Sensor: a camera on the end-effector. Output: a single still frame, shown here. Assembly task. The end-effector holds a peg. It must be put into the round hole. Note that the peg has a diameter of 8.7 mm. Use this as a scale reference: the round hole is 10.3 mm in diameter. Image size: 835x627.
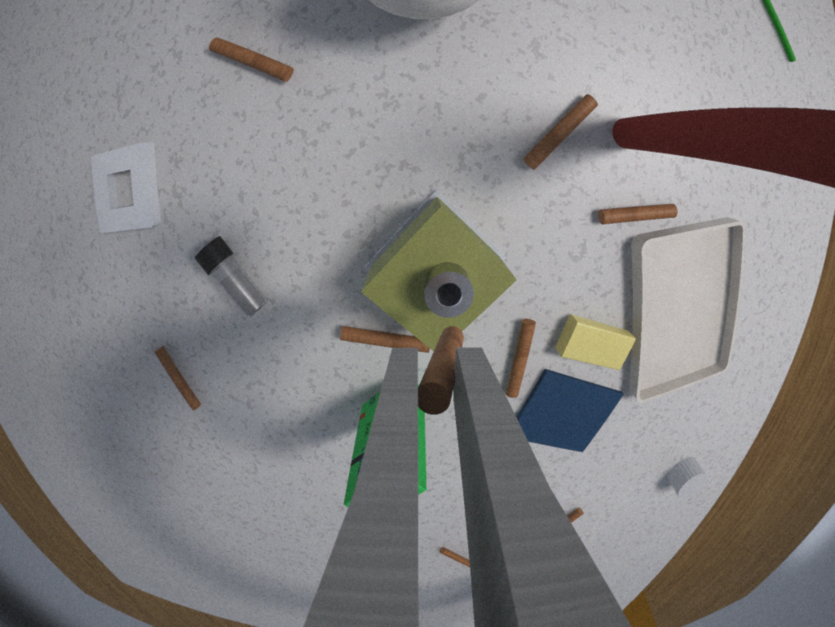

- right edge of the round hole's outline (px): x=461, y=292

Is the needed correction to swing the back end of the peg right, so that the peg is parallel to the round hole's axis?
yes

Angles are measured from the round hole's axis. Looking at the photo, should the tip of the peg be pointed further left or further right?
It should be pointed further left.

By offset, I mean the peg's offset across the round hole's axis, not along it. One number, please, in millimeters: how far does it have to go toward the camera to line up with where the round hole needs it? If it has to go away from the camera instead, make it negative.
+7.9 mm

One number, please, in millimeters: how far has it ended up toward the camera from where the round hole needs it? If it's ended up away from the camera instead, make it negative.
-7.9 mm
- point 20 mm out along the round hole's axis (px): x=453, y=315
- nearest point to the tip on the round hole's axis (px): x=454, y=317
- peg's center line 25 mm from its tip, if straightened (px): x=458, y=374
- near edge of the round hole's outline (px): x=447, y=283
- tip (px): x=452, y=337
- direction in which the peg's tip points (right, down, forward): [0.18, -0.22, 0.96]
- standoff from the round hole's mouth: 22.0 mm
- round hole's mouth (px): x=449, y=295

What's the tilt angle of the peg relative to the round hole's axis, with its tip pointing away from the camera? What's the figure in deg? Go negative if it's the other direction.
13
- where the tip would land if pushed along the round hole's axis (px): x=447, y=313
